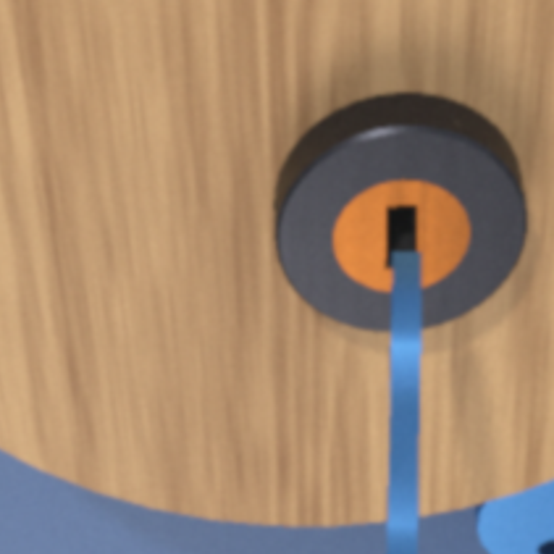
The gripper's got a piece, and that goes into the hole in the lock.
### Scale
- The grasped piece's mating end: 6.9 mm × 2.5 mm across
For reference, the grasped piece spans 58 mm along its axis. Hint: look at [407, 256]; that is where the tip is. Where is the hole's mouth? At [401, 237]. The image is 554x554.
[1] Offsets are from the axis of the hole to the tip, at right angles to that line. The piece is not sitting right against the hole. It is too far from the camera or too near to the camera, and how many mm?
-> Too near to the camera, by 8 mm.
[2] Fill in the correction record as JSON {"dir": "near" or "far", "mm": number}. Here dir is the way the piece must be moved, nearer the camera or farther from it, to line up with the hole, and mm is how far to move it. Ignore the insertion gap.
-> {"dir": "far", "mm": 8}
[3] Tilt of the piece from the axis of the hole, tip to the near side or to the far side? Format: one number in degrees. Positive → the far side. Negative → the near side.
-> -27
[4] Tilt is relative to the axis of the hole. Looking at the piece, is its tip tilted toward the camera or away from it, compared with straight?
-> toward
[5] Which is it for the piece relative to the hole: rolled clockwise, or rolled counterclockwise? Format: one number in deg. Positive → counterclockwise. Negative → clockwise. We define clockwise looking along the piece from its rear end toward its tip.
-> 0
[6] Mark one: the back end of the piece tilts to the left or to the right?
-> left
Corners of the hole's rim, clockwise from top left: [385, 205], [418, 203], [416, 267], [385, 269]
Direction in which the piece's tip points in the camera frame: [0.03, -0.98, 0.20]
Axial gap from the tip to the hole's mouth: 14 mm
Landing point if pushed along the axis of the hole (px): [397, 161]
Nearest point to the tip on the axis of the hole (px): [410, 332]
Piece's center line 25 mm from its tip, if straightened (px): [427, 457]
